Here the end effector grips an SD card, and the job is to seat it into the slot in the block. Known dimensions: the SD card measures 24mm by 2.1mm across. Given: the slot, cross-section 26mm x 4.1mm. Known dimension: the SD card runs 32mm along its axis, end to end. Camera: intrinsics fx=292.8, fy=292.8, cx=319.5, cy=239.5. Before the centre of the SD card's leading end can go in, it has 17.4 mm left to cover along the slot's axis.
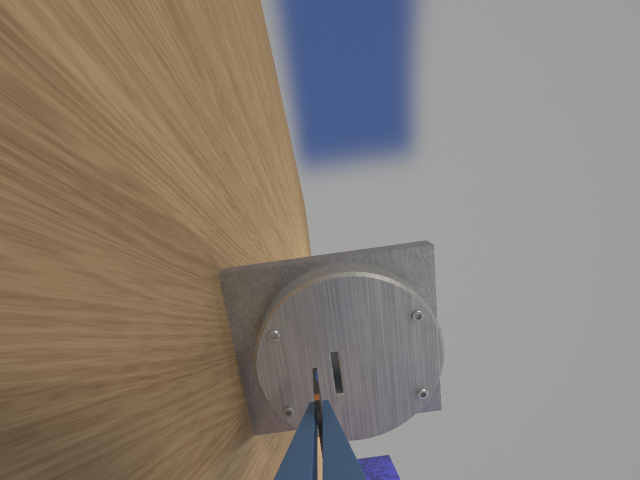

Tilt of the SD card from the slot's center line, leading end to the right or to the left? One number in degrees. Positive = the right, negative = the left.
-2
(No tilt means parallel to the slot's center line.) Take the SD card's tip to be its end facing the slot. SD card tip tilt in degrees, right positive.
-2
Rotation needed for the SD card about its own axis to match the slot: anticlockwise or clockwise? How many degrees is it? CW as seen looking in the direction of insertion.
0 degrees
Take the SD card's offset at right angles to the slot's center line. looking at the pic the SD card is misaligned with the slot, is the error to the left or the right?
to the left
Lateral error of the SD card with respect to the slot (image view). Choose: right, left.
Left
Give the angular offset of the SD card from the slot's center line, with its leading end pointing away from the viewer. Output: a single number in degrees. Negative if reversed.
+17
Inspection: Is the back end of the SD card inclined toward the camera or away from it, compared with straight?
The back end is inclined 17° toward the camera.
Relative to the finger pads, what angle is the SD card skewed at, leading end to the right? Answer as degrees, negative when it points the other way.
-3
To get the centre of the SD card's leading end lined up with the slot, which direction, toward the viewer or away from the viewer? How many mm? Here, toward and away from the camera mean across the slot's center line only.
4 mm away
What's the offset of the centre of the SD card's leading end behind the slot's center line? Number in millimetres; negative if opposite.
-4
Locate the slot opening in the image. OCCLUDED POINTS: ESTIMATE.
(336,374)
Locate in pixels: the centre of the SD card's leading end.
(318,393)
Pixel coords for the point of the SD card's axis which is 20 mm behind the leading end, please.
(320,415)
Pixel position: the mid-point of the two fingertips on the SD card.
(320,406)
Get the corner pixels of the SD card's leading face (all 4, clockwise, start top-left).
(312,368), (316,367), (323,418), (319,419)
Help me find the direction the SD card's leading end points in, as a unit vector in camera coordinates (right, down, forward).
[-0.05, 0.07, 1.00]
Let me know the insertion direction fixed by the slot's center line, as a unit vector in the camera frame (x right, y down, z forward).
[-0.03, -0.22, 0.97]
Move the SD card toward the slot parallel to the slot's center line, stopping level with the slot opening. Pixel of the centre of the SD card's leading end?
(317,369)
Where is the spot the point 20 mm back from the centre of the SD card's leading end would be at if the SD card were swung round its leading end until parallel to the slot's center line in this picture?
(319,428)
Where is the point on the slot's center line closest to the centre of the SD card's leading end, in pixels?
(340,398)
